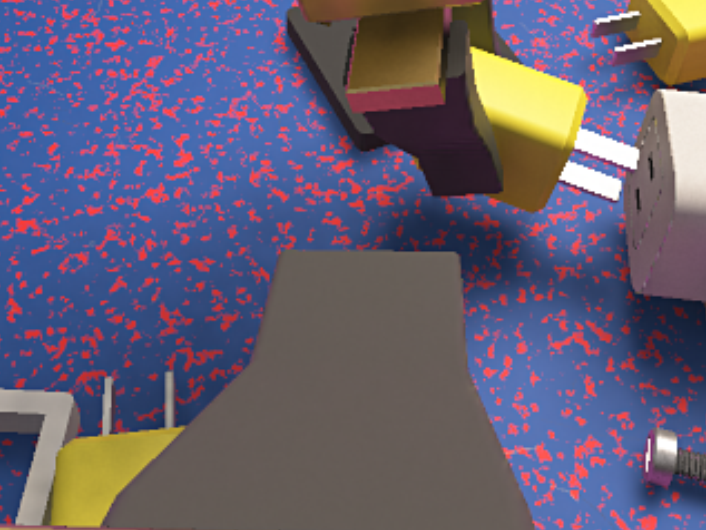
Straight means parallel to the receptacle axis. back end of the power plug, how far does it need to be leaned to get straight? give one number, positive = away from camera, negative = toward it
-4°
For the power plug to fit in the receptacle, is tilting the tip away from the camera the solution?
Yes
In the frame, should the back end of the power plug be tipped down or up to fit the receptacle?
down
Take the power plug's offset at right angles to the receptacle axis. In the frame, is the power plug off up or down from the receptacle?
up
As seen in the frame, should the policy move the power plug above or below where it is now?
Below
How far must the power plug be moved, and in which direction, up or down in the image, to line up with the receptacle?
1.0 mm down
